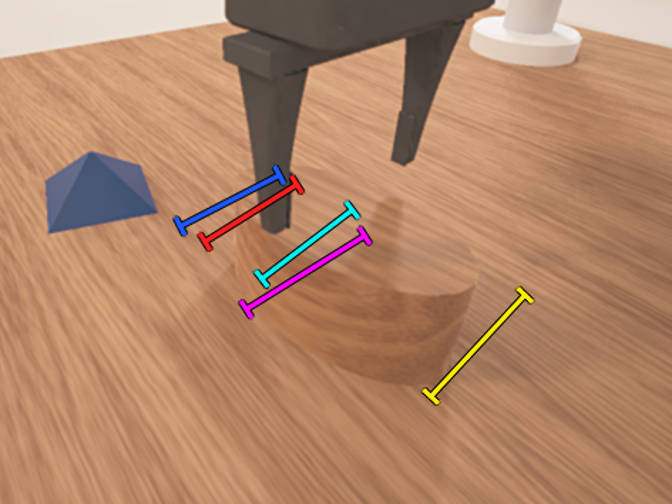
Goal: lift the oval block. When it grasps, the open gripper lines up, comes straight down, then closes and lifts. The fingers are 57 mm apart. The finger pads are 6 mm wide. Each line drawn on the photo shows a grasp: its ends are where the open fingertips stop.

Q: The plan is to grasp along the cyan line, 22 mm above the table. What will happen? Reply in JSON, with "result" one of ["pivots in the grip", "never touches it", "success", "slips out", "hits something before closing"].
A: {"result": "success"}
